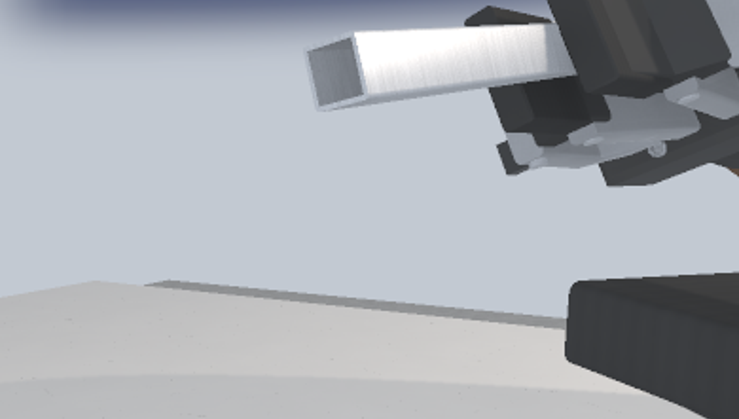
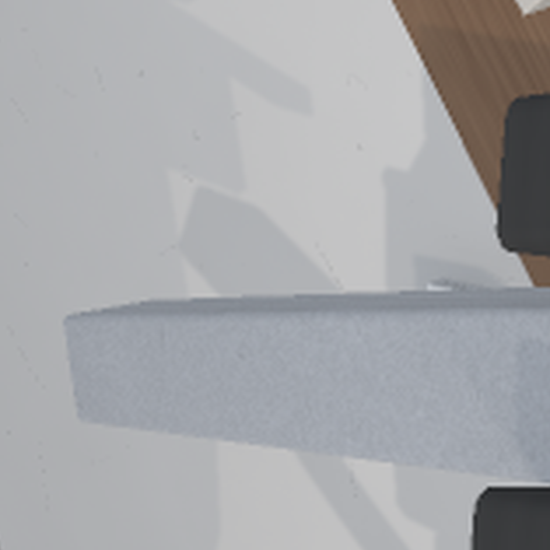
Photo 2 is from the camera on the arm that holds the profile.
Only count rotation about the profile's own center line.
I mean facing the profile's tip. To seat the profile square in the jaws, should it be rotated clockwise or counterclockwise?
Counterclockwise
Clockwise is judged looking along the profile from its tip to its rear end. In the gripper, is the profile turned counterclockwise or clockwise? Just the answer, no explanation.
Clockwise
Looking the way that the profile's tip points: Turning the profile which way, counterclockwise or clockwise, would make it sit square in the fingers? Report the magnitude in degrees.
13.0° clockwise
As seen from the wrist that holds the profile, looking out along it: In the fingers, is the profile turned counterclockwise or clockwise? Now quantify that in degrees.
13.0° counterclockwise
